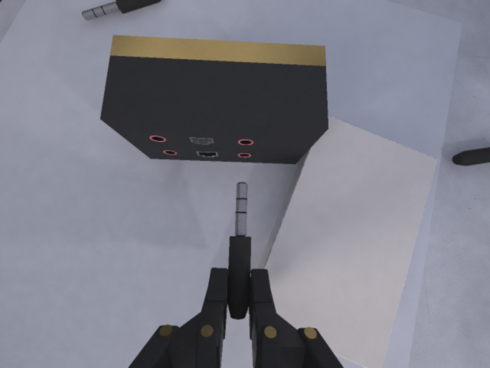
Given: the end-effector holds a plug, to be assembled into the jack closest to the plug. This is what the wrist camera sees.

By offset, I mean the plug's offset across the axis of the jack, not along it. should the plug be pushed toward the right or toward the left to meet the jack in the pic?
toward the right
